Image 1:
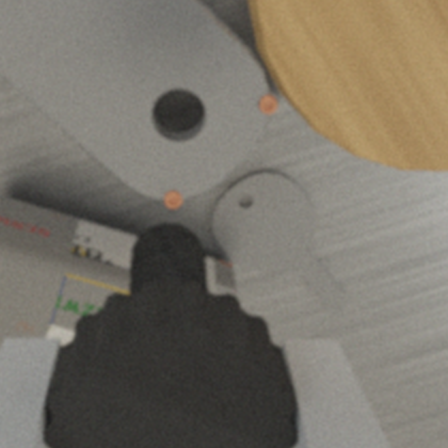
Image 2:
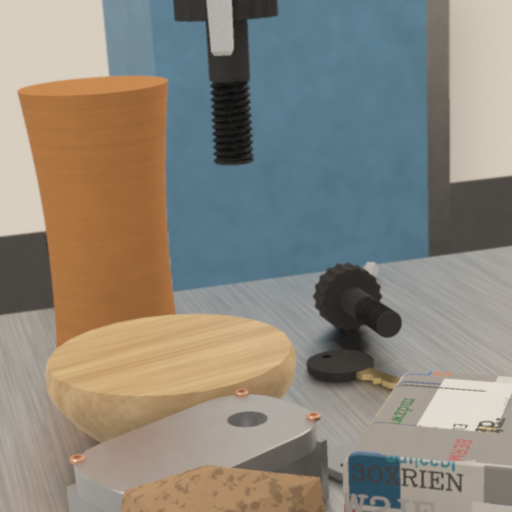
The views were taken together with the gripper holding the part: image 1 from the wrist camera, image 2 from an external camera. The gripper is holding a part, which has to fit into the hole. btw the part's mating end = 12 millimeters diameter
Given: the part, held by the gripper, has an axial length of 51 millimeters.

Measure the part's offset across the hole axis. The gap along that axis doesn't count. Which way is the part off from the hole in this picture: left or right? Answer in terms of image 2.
right
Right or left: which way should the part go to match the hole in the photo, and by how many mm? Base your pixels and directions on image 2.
Left, 0.8 mm
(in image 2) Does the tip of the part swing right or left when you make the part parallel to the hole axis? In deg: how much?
Right, 1°
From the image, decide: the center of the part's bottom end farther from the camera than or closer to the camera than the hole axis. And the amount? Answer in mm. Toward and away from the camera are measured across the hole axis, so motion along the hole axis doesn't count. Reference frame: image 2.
Closer, 2.0 mm
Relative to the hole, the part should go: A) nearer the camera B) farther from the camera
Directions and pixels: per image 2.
B
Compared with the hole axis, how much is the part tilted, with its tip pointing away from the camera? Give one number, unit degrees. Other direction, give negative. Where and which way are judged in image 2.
-1
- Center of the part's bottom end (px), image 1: [168, 255]
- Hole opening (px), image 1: [178, 115]
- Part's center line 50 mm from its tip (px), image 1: [171, 432]
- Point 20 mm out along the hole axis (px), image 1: [179, 140]
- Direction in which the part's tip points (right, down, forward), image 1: [-0.05, -0.40, 0.91]
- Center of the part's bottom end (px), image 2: [234, 162]
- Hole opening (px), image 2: [247, 419]
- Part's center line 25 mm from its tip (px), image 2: [229, 73]
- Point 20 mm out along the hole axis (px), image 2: [243, 358]
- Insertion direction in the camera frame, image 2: [0.06, 0.94, 0.33]
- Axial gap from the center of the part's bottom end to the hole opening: 80.9 mm
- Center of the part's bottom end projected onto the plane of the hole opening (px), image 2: [250, 421]
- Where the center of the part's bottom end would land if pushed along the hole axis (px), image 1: [170, 119]
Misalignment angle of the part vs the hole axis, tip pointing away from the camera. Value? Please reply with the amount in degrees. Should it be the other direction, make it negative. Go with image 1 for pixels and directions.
0
